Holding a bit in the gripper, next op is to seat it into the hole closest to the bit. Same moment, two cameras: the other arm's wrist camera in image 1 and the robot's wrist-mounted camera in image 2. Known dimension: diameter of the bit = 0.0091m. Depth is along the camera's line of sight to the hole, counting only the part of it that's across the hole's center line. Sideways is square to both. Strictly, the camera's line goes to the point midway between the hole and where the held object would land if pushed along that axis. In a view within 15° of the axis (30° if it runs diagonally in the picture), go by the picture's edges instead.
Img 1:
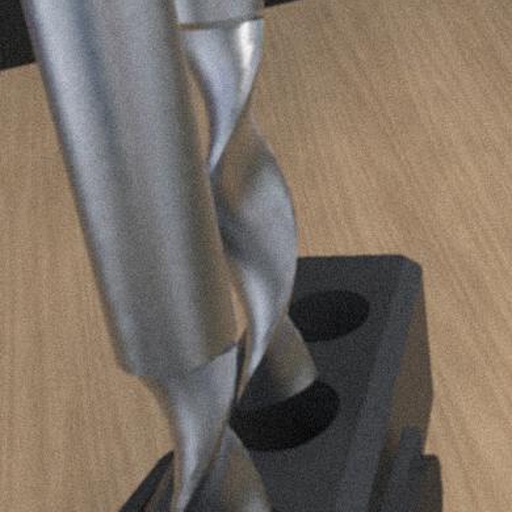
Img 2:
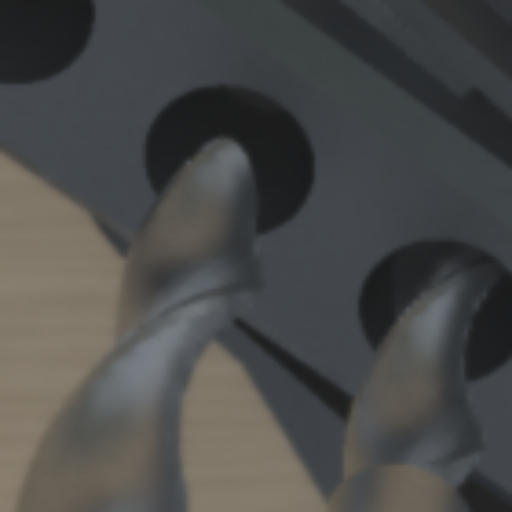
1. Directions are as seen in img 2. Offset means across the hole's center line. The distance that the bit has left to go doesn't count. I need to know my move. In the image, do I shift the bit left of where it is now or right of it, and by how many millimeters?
Left of it, 0.8 mm

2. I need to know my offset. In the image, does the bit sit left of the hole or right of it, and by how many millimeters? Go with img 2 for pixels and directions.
Right of it, 0.8 mm
